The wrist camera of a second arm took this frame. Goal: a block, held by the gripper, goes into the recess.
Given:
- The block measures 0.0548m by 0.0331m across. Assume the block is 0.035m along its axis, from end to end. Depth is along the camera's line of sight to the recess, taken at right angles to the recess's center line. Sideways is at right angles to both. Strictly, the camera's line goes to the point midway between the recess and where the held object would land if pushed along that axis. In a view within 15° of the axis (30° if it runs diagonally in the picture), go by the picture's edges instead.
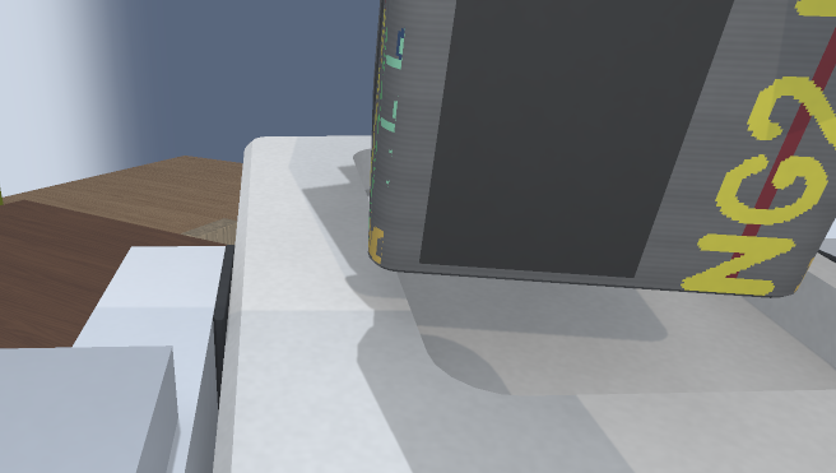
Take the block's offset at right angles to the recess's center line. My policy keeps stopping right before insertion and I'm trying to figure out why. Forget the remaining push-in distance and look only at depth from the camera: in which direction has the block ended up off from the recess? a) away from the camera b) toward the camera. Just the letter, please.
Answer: a
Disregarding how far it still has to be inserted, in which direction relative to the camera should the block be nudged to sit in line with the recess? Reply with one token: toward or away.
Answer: toward
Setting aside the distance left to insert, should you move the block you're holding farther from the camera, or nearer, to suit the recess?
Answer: Nearer
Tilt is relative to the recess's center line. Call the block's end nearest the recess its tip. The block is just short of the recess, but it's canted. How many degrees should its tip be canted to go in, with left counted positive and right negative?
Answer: -2.4°
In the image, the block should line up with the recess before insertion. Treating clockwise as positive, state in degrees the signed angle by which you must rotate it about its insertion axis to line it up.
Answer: -8.2°
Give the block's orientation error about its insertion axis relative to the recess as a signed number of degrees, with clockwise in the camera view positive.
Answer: 8.2°
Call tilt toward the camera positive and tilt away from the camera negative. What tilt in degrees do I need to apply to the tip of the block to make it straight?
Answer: +4.2°
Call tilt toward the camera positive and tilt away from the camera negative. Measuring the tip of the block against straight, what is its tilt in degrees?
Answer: -4.2°
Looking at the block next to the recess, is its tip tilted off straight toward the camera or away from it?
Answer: Its tip is tilted off away from the camera.
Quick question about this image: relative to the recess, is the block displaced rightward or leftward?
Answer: It's displaced leftward.
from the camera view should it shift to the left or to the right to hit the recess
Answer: to the right
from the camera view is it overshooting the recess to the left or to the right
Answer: to the left
